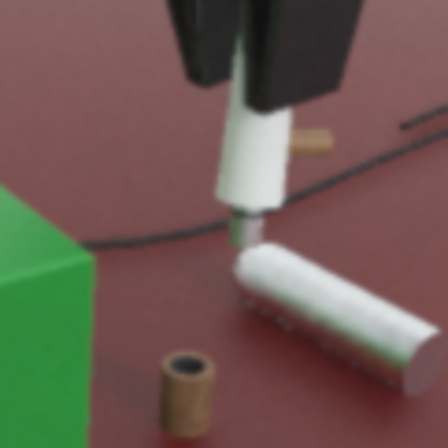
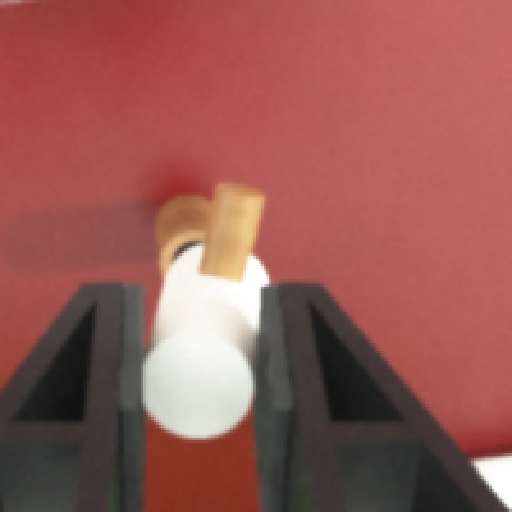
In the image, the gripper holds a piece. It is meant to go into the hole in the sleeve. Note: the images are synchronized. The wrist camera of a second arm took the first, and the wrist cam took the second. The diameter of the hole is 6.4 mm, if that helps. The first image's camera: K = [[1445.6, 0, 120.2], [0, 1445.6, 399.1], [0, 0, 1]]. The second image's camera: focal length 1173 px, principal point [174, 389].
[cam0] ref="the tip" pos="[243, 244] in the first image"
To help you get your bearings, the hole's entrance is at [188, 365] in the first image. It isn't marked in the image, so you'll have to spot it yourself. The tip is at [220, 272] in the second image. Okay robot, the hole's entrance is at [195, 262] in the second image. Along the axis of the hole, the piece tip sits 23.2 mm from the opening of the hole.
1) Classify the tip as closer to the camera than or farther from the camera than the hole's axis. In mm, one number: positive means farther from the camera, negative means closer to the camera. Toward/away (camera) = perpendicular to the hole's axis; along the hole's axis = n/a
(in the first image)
5.2

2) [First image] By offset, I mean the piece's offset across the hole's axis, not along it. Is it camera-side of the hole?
No.

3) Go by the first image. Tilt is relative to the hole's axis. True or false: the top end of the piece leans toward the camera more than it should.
False

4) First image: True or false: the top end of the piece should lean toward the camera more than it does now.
True

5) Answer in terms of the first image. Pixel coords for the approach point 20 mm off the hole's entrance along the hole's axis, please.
[196, 270]

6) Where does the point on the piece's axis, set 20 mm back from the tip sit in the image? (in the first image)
[257, 133]

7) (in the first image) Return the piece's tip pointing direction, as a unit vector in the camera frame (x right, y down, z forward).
[-0.09, 0.93, 0.35]

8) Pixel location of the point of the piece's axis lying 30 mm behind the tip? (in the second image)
[201, 361]

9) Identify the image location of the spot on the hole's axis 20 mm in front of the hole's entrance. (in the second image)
[209, 330]

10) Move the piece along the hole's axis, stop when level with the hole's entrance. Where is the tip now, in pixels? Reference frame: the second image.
[203, 199]

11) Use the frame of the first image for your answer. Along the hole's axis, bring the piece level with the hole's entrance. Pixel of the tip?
[232, 354]

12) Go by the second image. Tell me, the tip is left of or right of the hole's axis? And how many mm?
right, 2.9 mm

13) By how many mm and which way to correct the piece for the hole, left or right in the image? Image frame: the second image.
2.9 mm left

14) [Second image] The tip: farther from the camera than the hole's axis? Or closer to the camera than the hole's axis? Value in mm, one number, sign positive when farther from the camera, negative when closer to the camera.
-9.0

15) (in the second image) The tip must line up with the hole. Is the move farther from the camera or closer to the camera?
farther
